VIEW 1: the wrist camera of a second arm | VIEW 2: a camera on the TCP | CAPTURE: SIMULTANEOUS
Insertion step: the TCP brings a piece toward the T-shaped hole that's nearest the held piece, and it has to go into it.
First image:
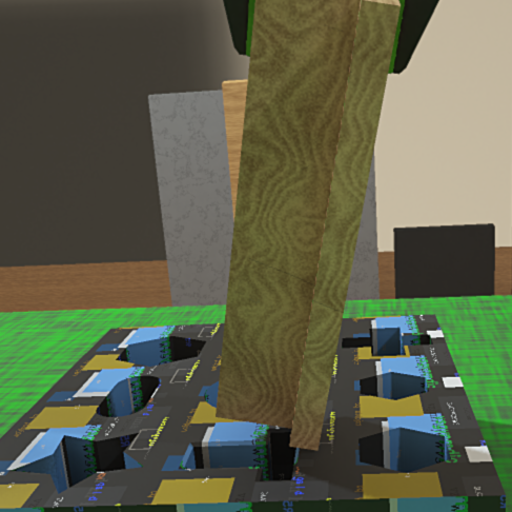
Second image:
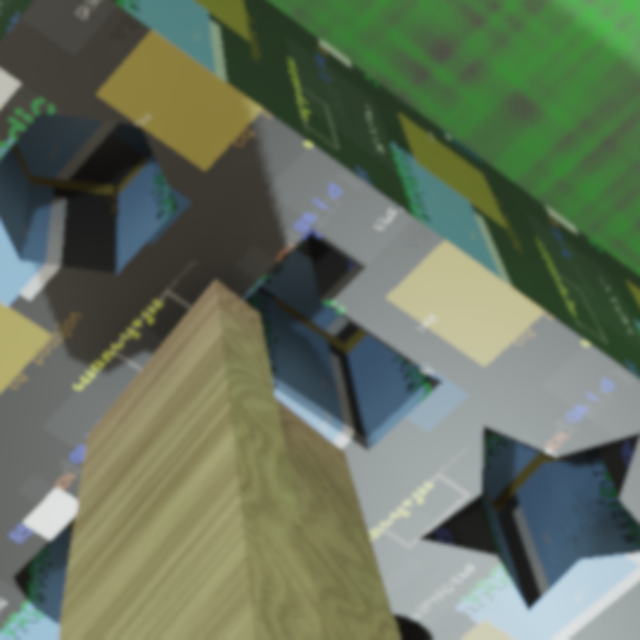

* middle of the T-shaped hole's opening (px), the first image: (241, 453)
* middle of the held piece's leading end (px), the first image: (269, 410)
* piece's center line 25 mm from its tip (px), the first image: (279, 339)
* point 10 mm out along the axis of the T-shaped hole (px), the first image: (238, 421)
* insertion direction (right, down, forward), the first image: [0.06, 0.96, 0.28]
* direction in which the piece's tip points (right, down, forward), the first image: [-0.13, 0.86, 0.50]
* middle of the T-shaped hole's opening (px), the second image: (322, 360)
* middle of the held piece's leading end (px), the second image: (232, 422)
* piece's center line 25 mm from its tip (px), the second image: (240, 499)
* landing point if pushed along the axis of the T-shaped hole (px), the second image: (229, 389)
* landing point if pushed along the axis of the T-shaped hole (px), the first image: (271, 433)
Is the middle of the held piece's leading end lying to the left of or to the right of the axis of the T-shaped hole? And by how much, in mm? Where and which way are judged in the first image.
9.4 mm right
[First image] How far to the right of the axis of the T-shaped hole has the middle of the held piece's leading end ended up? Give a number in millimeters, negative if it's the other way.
9.4
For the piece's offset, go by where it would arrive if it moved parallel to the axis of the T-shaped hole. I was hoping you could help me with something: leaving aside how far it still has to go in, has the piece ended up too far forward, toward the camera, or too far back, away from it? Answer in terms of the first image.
back
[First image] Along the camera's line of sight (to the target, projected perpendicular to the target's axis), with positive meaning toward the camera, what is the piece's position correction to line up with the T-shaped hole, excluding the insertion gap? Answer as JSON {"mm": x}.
{"mm": 11.6}
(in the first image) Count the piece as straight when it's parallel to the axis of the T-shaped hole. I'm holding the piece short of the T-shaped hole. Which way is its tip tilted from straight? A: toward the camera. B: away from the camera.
B
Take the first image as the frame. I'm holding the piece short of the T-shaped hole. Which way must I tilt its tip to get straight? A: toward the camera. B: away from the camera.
A
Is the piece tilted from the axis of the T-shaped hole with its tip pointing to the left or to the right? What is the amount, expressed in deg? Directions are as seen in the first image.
10° left
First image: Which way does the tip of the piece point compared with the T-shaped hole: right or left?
Left
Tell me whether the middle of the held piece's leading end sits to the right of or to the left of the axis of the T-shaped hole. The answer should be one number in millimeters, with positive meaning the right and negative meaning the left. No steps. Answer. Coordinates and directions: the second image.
-14.6
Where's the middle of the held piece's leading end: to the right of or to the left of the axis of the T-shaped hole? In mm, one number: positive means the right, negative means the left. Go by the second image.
-14.6
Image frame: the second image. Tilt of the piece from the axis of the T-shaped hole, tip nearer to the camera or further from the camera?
further
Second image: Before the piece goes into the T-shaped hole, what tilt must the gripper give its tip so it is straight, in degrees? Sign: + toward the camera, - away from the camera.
+18°
